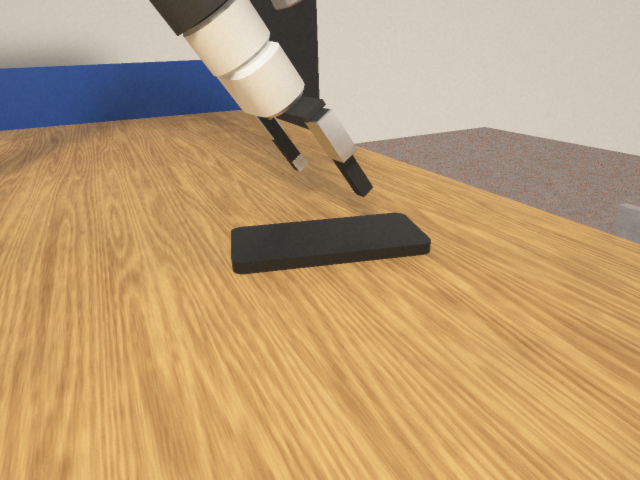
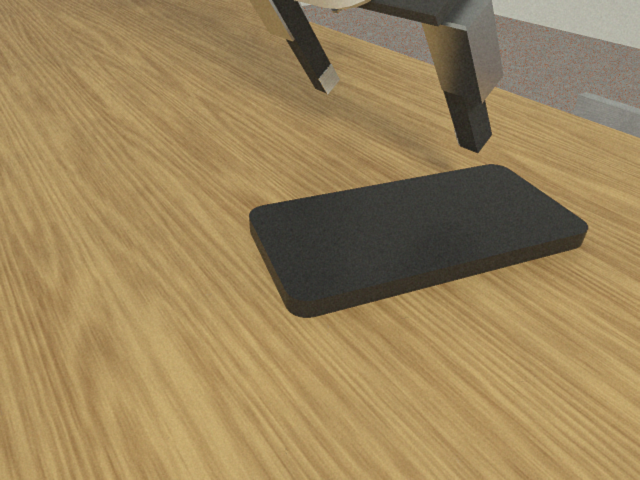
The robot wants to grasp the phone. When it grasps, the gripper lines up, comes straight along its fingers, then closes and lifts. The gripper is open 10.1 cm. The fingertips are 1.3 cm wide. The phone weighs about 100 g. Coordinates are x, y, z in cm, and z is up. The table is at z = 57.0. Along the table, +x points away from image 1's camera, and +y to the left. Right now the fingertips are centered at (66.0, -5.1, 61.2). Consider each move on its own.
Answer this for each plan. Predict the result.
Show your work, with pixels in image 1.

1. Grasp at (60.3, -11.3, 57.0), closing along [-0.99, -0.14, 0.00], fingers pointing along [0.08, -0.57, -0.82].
Open fingertips: (386, 219) and (421, 261)
Their height above the table: 0.0 cm
Way in: a finger hits the table at (413, 263).
Answer: A finger hits the table on the way in.

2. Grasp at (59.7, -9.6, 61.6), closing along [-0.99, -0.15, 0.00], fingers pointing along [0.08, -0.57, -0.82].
Open fingertips: (370, 176) and (404, 210)
Their height above the table: 4.6 cm
Way in: clear.
Between the pads: nothing. They close 4.0 cm short of it.
Answer: The fingers miss it, and close on air.

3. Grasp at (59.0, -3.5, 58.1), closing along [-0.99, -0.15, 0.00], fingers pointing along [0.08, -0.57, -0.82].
Open fingertips: (307, 215) and (323, 258)
Their height above the table: 1.1 cm
Way in: clear.
The fingers overlap it by 0.3 cm from their tips.
Width at the pads: 7.8 cm
Once gripped, the pads press on it head-on.
Weight: about 100 g
Center of mass: (327, 240)
The pads can hold that.
Answer: It's held firmly, and lifts cleanly.
